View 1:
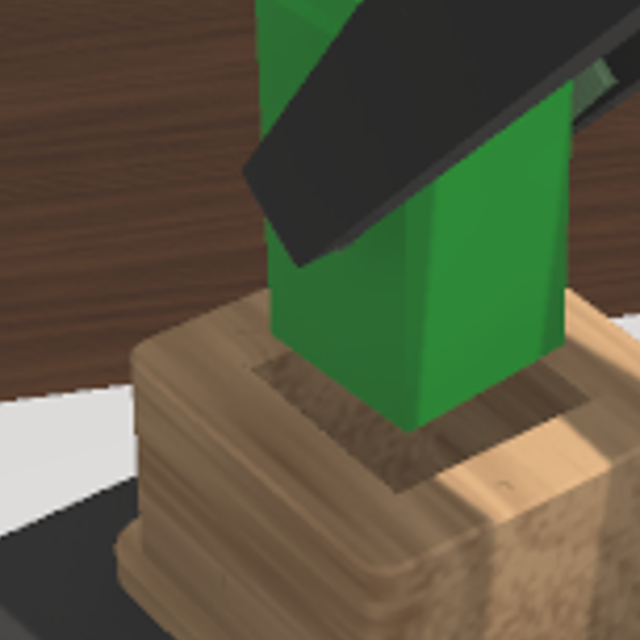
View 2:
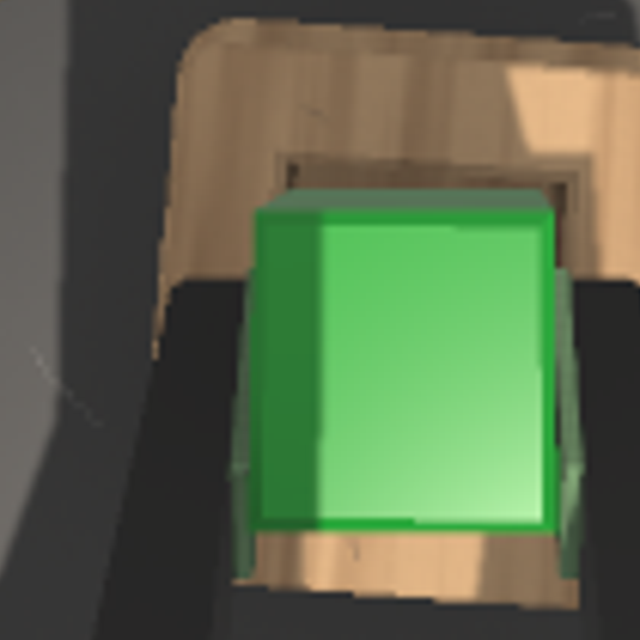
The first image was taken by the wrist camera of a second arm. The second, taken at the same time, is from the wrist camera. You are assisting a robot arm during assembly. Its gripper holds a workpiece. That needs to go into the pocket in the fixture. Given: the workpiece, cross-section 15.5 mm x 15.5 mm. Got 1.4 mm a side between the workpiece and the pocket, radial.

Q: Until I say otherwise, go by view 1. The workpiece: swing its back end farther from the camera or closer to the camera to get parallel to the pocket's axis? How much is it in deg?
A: Farther, 1 degree
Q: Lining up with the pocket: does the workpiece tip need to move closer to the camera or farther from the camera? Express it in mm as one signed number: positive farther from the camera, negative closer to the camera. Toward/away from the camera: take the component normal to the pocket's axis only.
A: -0.4
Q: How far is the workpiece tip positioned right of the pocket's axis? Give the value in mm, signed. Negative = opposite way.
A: -0.4
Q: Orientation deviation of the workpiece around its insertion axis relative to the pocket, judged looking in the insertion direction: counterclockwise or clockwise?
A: counterclockwise
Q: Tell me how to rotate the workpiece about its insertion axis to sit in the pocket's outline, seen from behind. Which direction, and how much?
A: Clockwise, 4 degrees
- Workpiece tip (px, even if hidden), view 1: (417, 347)
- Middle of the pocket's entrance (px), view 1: (421, 376)
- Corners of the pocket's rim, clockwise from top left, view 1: (252, 360), (443, 276), (592, 392), (398, 485)
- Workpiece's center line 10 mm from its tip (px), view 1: (416, 239)
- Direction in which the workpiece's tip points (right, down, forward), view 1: [-0.02, 0.78, 0.63]
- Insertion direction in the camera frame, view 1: [-0.04, 0.79, 0.62]
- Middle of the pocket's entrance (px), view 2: (417, 320)
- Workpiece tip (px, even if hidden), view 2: (416, 315)
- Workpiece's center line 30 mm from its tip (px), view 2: (403, 367)
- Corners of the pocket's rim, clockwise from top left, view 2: (286, 162), (567, 182), (551, 483), (262, 462)
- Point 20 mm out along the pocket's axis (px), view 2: (417, 354)
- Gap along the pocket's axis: 2.4 mm
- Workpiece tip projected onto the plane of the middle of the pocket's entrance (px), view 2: (416, 311)
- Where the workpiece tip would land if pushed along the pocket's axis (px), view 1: (416, 372)
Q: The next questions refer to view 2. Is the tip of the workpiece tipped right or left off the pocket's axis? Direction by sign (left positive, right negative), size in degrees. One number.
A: -1
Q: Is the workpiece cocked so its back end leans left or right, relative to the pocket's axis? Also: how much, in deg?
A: Left, 1 degree
